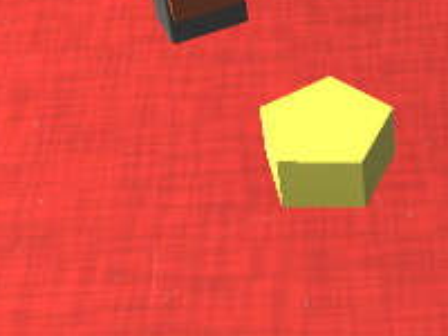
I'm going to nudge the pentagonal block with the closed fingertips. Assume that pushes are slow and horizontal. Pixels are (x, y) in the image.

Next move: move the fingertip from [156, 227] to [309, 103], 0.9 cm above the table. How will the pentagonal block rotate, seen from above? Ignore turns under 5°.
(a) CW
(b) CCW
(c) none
a
